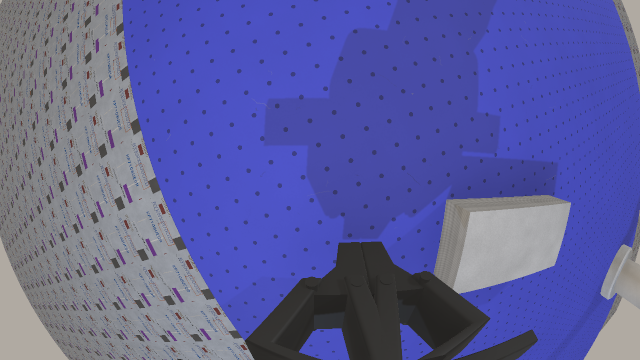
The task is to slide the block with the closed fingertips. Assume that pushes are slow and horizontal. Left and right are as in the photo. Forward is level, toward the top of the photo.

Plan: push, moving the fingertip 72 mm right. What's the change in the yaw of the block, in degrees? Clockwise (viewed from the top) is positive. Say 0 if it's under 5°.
0

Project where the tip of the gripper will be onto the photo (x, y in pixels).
(485, 248)

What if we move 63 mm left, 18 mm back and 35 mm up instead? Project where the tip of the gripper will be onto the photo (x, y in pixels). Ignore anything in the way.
(203, 337)
